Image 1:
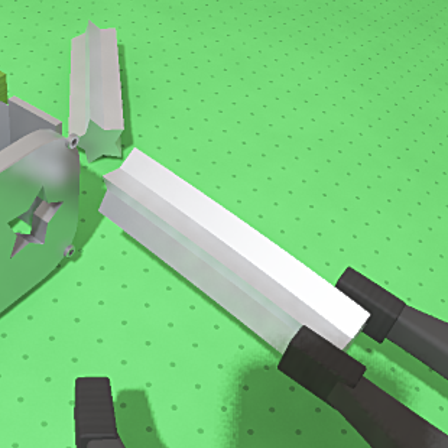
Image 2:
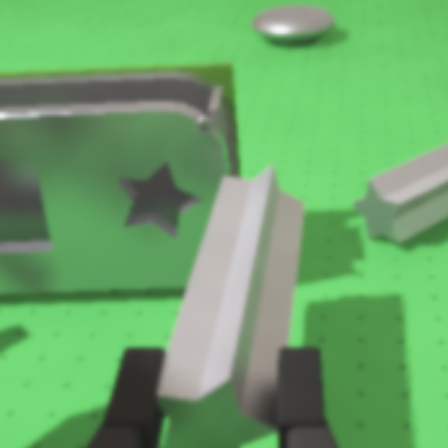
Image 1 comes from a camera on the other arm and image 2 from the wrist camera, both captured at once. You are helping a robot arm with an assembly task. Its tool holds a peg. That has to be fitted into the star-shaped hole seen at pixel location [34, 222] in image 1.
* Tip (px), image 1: (122, 180)
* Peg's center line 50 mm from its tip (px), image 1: (234, 262)
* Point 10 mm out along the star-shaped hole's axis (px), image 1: (55, 238)
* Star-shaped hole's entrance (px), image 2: (157, 201)
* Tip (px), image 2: (260, 201)
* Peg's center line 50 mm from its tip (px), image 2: (239, 296)
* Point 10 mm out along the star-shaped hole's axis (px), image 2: (152, 216)
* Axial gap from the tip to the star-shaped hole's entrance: 10.3 mm
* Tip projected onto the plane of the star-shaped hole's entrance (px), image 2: (261, 186)
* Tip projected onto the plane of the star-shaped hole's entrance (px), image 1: (99, 167)
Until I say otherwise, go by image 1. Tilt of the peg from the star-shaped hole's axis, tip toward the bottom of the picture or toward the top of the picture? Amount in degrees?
Up, 4°
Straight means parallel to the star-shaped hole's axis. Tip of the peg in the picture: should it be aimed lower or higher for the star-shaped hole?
lower
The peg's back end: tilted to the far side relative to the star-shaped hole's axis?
No
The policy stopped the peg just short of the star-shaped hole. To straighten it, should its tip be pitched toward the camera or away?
Its tip should be pitched toward the camera.
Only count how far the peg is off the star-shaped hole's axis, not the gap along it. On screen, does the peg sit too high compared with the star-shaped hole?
Yes
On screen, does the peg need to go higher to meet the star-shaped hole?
No
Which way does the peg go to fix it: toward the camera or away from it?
Toward the camera, 17.7 mm.
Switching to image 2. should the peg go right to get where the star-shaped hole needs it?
no
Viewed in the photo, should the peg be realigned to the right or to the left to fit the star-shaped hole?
Left
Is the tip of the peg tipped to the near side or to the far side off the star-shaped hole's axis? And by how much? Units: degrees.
Near side, 2°
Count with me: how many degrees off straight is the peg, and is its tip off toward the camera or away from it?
2 degrees, toward the camera.
